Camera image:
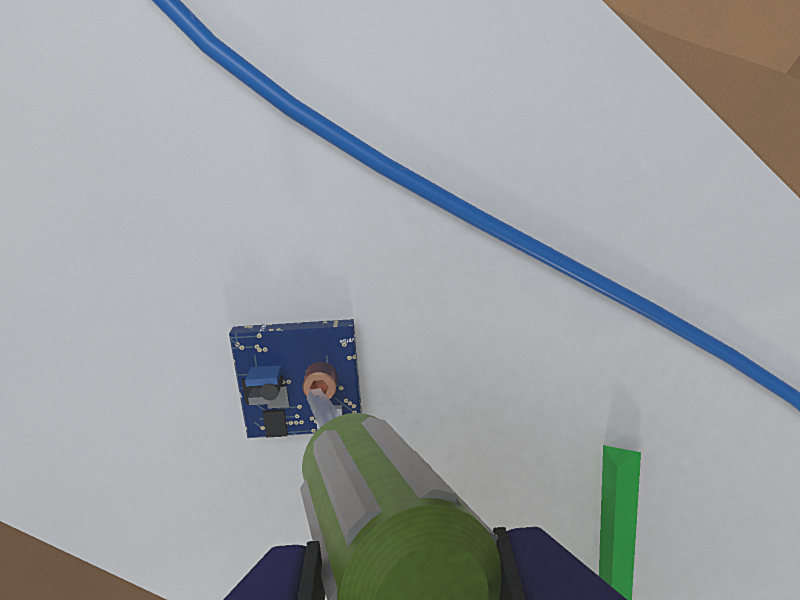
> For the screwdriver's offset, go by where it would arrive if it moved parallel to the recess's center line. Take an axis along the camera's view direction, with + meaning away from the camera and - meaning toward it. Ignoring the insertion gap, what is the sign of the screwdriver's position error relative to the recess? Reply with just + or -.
-

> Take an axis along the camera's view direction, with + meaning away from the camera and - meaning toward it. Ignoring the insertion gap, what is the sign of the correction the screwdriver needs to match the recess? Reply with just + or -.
+

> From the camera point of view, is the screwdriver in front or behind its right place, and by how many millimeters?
In front, 2 mm

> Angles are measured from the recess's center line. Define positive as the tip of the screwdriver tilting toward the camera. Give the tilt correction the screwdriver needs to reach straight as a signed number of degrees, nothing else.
20

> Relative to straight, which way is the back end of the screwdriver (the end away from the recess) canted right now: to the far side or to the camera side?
Camera side

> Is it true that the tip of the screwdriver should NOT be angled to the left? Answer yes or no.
yes
